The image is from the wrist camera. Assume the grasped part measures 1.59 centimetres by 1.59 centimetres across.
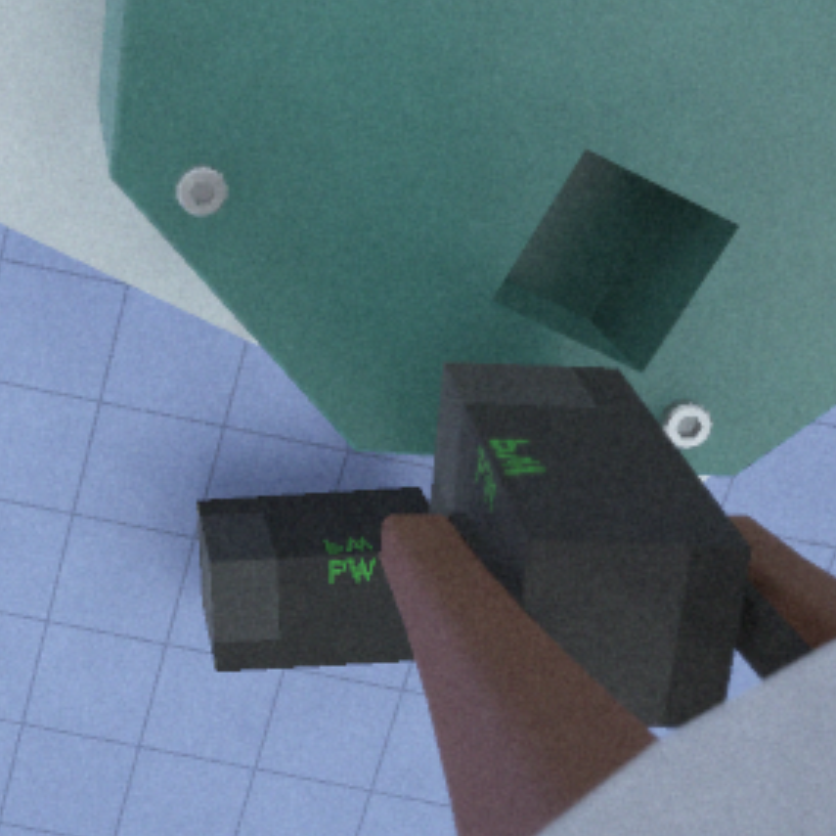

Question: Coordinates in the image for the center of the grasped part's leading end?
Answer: [521, 441]
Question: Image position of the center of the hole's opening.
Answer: [614, 263]
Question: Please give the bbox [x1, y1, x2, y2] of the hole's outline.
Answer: [491, 148, 740, 373]
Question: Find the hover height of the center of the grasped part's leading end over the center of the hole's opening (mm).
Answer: 5.8 mm
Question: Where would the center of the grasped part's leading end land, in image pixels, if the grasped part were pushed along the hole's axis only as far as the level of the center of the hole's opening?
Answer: [502, 414]
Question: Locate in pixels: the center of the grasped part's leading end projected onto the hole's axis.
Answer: [638, 284]
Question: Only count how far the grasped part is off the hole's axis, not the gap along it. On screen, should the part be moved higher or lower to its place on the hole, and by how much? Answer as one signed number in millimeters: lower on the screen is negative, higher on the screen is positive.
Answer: +15.9 mm
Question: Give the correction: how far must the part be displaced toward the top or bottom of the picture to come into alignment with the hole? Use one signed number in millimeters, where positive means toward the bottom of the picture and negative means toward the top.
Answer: -15.9 mm
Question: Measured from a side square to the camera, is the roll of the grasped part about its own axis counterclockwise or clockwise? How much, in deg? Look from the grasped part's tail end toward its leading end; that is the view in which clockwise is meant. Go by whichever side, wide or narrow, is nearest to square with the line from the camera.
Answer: clockwise, 30°
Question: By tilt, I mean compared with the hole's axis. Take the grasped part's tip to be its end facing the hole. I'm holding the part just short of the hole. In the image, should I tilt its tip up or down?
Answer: Down
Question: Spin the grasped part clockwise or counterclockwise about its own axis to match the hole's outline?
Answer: clockwise
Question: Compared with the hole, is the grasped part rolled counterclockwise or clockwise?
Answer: counterclockwise
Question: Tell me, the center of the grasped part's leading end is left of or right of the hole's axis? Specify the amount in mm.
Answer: left, 9.2 mm
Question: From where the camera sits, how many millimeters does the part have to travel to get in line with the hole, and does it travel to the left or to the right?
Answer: 9.2 mm, to the right
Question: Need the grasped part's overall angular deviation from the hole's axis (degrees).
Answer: 4°
